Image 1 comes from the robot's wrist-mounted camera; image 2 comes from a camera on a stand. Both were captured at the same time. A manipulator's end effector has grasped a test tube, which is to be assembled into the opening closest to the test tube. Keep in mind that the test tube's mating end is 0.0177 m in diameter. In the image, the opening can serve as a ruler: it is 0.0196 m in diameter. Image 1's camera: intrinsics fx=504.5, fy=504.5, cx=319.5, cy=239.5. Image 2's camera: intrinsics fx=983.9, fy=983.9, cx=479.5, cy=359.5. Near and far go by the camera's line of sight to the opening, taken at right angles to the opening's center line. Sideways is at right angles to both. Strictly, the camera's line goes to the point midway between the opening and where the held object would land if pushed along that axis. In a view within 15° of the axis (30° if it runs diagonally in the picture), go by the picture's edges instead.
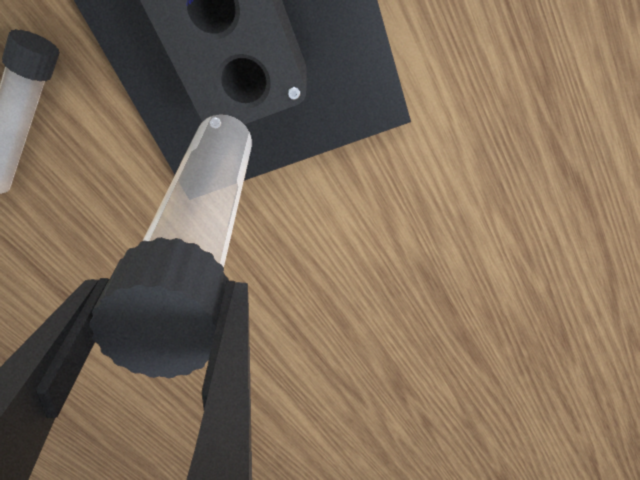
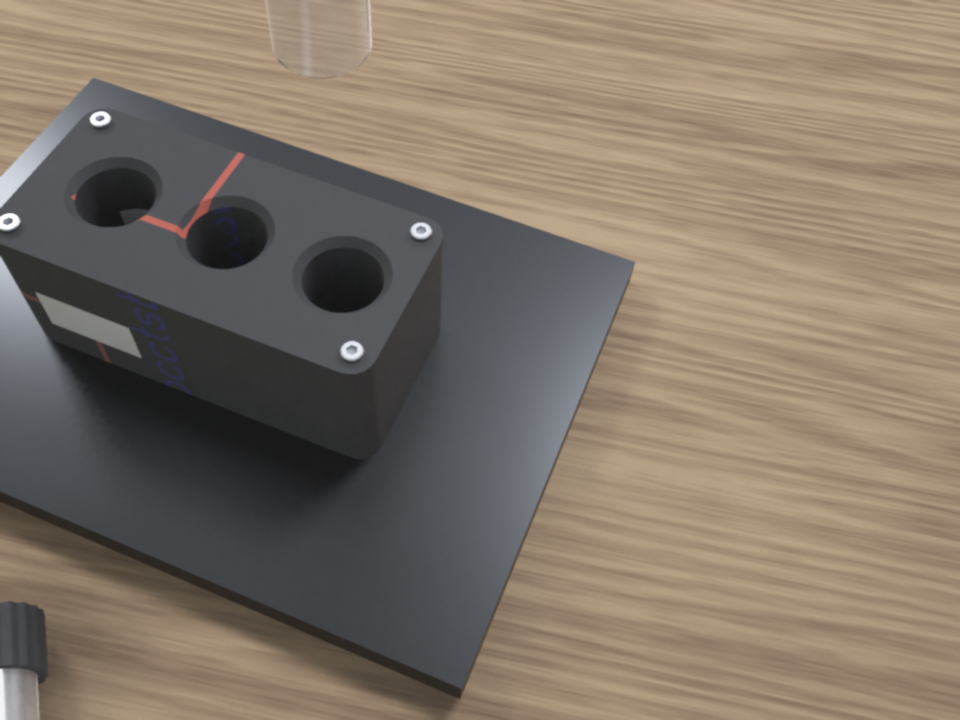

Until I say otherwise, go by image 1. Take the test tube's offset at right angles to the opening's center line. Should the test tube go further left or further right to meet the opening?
left

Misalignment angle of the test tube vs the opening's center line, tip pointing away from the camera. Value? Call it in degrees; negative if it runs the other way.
0

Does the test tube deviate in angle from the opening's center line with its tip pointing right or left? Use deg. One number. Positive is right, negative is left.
0
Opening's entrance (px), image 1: [243, 82]
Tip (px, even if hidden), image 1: [224, 140]
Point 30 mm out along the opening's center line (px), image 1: [235, 104]
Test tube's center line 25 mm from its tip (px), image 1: [212, 173]
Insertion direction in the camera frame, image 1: [-0.02, -0.54, 0.84]
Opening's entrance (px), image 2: [342, 274]
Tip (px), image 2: [322, 48]
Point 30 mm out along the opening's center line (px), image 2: [333, 186]
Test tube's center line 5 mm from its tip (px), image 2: [320, 25]
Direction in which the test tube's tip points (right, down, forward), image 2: [-0.06, 0.54, 0.84]
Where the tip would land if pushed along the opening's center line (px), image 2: [346, 273]
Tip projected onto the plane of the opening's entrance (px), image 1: [245, 83]

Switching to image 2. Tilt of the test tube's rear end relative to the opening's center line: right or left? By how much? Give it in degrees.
0 deg
